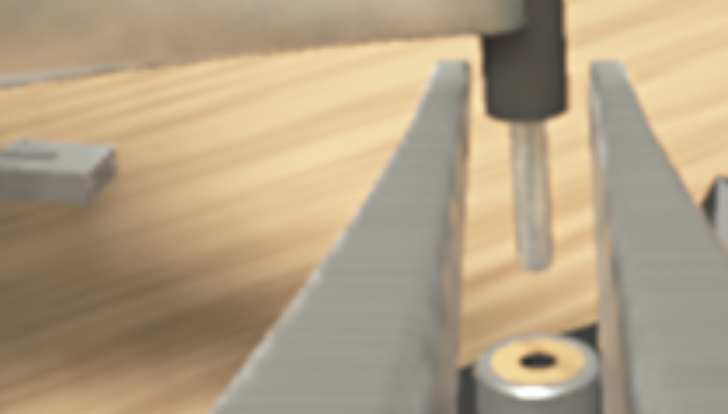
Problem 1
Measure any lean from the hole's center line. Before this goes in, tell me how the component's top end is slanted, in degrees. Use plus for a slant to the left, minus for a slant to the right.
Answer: +2°
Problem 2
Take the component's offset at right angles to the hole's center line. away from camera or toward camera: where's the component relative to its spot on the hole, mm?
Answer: away from camera, 3 mm
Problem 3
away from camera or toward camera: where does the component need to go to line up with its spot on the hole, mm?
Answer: toward camera, 3 mm
